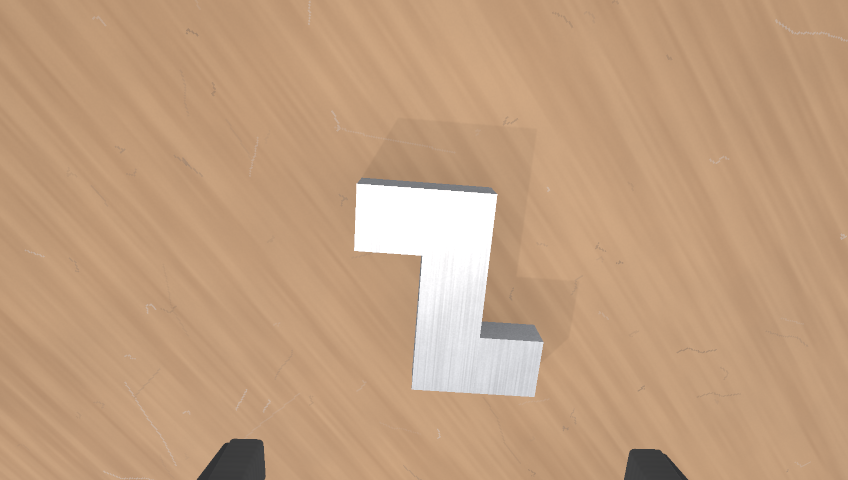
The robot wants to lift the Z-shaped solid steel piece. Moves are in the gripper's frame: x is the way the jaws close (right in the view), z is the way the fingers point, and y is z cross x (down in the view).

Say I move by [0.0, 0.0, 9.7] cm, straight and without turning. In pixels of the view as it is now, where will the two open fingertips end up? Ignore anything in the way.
[334, 300] and [532, 307]

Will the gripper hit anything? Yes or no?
No
